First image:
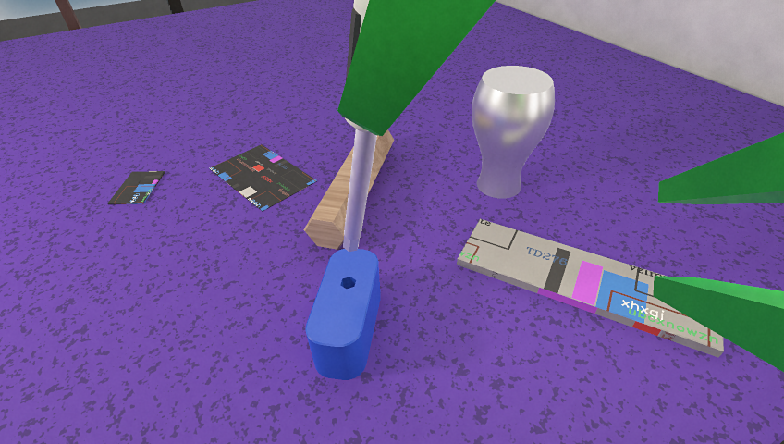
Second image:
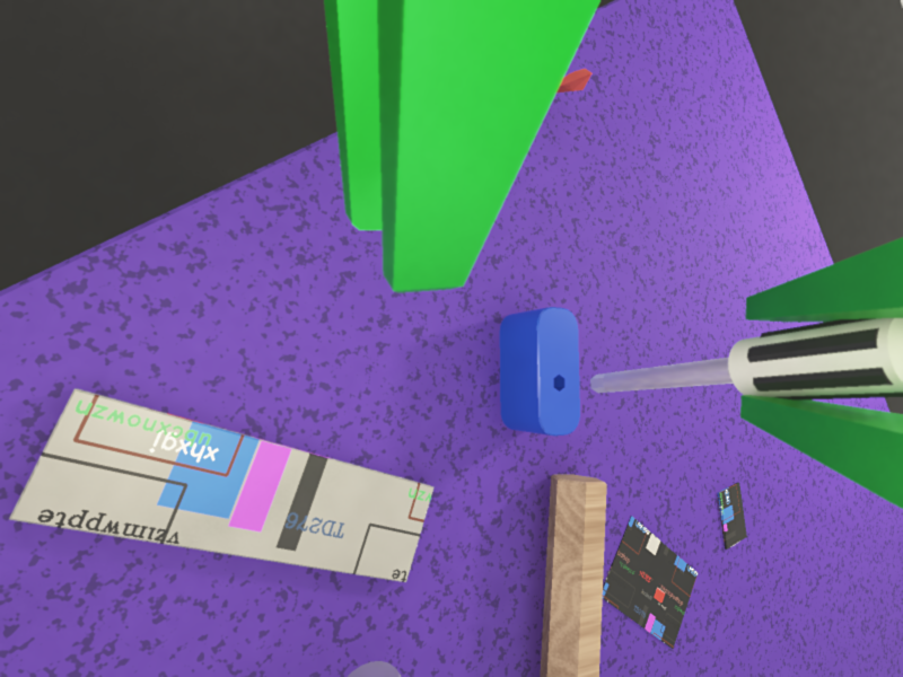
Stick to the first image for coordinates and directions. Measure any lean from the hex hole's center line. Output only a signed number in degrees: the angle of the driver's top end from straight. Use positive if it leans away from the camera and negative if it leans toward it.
-8
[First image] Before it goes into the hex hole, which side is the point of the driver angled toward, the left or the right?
It's angled toward the left.
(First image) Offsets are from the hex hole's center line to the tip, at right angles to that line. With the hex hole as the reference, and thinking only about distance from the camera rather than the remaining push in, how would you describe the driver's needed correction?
Further from the camera
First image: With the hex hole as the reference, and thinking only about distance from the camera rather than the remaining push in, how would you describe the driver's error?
Closer to the camera than the target
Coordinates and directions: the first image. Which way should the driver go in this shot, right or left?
It should go left.
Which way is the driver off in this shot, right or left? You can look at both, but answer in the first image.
It's off to the right.
